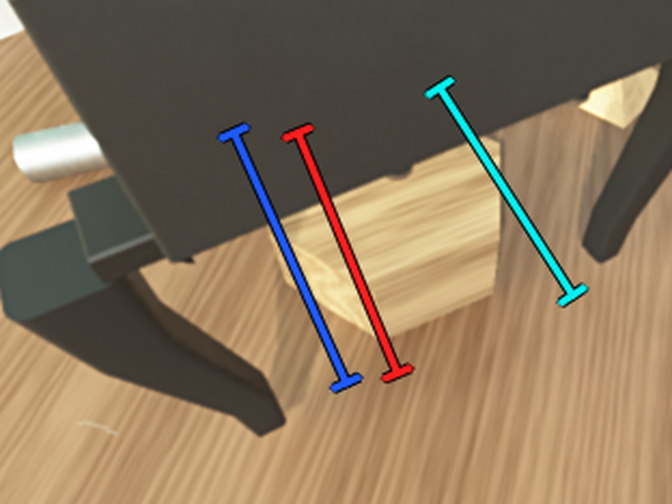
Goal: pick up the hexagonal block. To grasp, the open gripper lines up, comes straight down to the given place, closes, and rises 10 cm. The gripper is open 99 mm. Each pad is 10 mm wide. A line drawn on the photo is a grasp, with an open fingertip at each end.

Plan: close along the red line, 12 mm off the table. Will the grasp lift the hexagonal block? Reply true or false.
true
